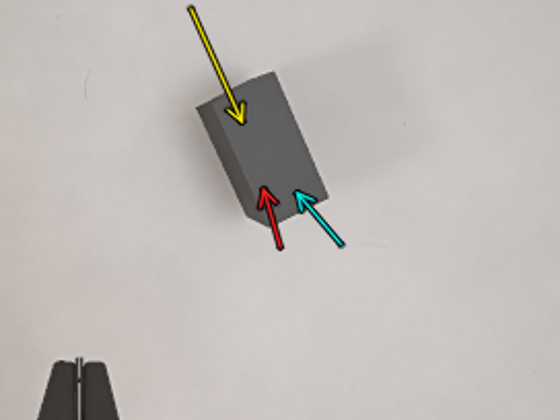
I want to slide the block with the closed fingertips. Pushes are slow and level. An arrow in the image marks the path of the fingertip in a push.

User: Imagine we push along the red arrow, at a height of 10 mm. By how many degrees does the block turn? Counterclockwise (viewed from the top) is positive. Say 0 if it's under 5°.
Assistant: 0

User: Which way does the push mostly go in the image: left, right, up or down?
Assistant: up
